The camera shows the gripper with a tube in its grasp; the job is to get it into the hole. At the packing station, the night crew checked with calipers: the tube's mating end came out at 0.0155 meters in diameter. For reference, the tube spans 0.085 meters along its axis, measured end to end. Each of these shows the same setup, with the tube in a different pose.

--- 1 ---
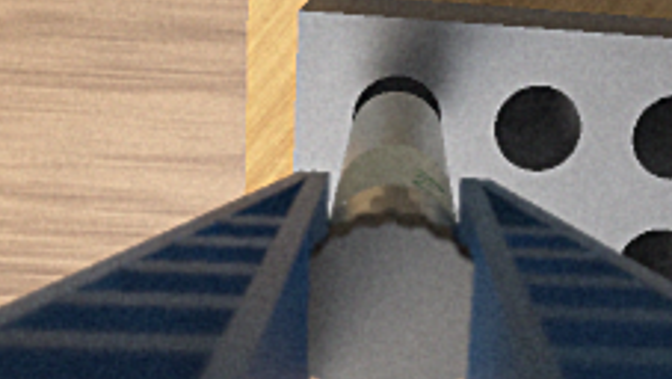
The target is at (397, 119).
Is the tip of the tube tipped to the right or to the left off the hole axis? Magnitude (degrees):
0.0°
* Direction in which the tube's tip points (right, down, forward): [-0.07, -0.29, 0.95]

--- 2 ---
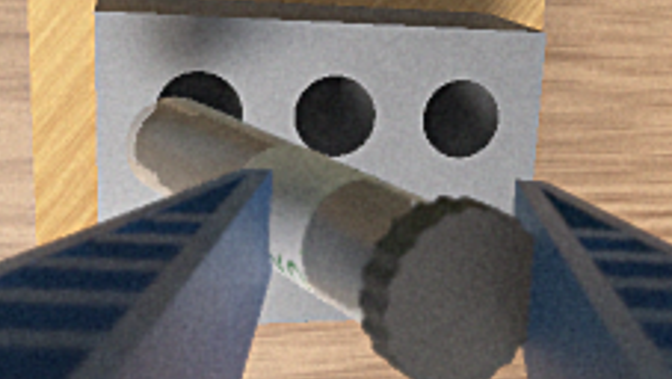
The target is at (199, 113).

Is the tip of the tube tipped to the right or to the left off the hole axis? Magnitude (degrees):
Left, 17.4°
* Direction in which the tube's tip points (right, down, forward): [-0.58, -0.25, 0.78]

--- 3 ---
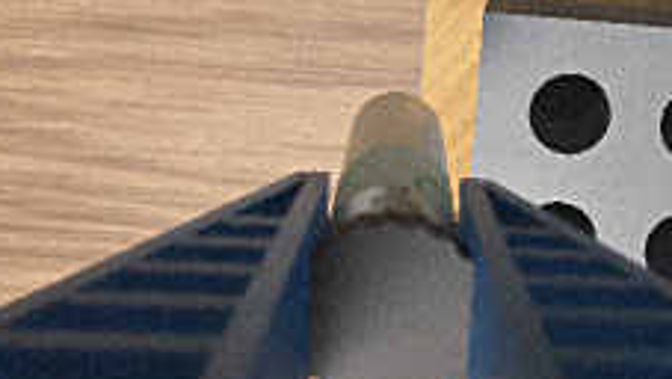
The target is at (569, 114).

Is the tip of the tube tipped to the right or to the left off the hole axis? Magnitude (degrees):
Left, 5.9°
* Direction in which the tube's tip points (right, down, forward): [-0.07, -0.29, 0.95]

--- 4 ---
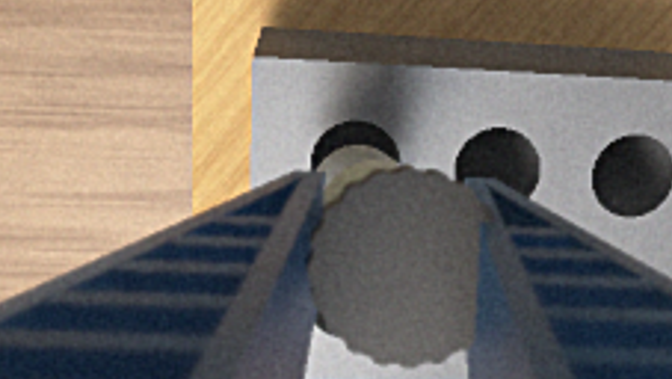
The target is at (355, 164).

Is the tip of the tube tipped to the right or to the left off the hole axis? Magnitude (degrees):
Left, 1.6°
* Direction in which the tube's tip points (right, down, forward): [-0.18, -0.13, 0.98]
